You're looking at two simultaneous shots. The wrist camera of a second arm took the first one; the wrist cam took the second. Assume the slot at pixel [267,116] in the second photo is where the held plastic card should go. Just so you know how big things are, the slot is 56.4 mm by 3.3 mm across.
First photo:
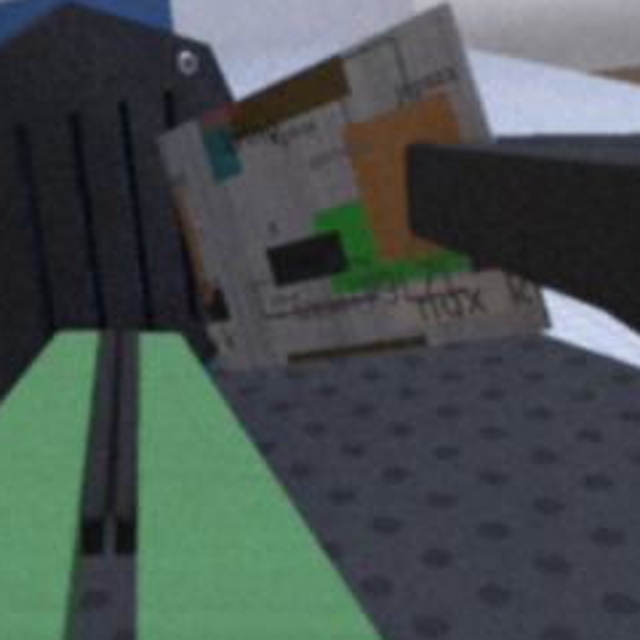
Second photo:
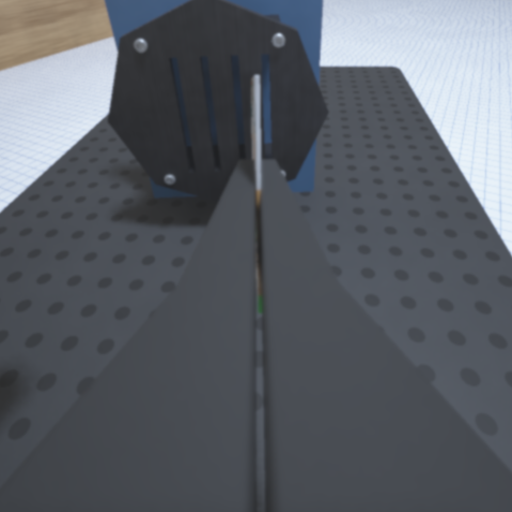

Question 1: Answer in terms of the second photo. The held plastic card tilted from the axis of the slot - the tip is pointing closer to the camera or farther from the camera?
Farther
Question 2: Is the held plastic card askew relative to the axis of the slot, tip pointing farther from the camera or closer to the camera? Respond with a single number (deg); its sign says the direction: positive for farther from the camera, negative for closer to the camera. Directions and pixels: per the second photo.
19
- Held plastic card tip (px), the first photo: x=192, y=253
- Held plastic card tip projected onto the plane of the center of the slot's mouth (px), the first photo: x=161, y=244
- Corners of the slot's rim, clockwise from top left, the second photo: x=261, y=54, x=269, y=53, x=272, y=168, x=265, y=169
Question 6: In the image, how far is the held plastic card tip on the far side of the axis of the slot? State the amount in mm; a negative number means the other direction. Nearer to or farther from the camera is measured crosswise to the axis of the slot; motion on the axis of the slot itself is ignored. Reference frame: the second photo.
6.8
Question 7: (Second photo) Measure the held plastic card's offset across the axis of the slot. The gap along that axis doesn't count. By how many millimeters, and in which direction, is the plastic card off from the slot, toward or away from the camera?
6.8 mm away from the camera
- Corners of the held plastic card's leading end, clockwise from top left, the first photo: x=158, y=143, x=161, y=143, x=226, y=364, x=222, y=365
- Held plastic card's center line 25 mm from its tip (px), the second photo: x=254, y=153
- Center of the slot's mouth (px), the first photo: x=181, y=210
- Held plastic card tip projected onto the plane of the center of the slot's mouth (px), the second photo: x=253, y=130
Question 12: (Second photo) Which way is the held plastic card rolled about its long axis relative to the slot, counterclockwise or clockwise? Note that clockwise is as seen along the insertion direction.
Clockwise
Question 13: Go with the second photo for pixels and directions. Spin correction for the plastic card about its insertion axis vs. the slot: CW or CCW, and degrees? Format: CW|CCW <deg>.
CCW 2
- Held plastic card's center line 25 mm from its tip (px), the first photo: x=261, y=233
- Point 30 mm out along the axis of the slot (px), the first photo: x=266, y=229
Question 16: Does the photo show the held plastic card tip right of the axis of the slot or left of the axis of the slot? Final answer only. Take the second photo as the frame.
Left
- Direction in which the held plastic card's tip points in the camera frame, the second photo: [-0.05, -0.26, 0.96]
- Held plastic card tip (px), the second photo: x=253, y=142
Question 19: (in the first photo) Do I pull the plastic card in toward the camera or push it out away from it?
Push it out away from the camera, 3.2 mm.
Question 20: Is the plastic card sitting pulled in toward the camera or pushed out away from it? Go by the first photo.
Pulled in toward the camera, 3.2 mm.
